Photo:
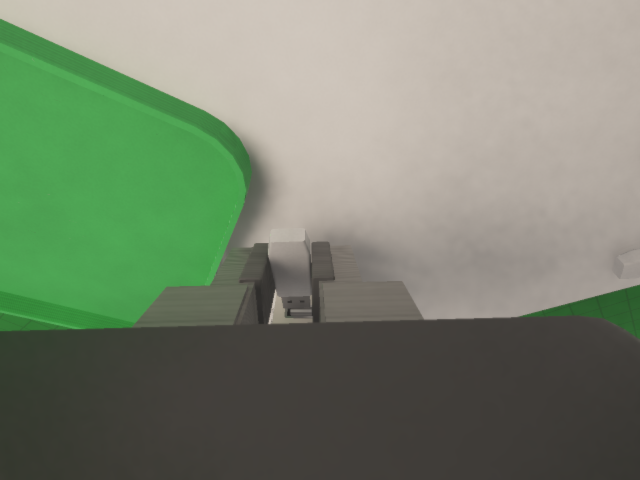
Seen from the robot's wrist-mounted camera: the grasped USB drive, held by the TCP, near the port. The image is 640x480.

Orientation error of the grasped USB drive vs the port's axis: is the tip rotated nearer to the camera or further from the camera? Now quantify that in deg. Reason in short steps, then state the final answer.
Tip at (296,303)
30 mm back along its center line: (291,263)
If it were straight, that would be at (291,257)
The difference has a component of 5.4 px nearer to the camera
At about 1.91 px/mm, that's 5.4 / 1.91 = 2.8 mm
Its rear end leans asin(2.8 / 30) = 5° that way, so its tip points further from the camera
So: 5° further
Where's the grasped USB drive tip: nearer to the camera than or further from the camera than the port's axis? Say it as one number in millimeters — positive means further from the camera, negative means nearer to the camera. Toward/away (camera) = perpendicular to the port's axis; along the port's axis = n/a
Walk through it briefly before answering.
Tip at (296,303), port at (300,311)
Gap along the axis ≈ 3.0 mm
Pushed straight in, it lands at (297,307)
Its miss has a component of 4.3 px further from the camera
Scale that way ≈ 1.86 px/mm
Offset = 4.3 / 1.86 = 2.3 mm
So: 2.3
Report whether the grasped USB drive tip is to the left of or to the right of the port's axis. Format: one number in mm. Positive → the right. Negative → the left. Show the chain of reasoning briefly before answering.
Tip at (296,303), port at (300,311)
Gap along the axis ≈ 3.0 mm
Pushed straight in, it lands at (297,307)
Its miss has a component of 3.1 px to the left
Scale that way ≈ 2.23 px/mm
Offset = 3.1 / 2.23 = 1.4 mm
So: -1.4
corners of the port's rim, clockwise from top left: (287,307), (314,307), (314,316), (286,316)
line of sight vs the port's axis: 34°
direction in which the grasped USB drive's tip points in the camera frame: [0.01, 0.66, 0.75]
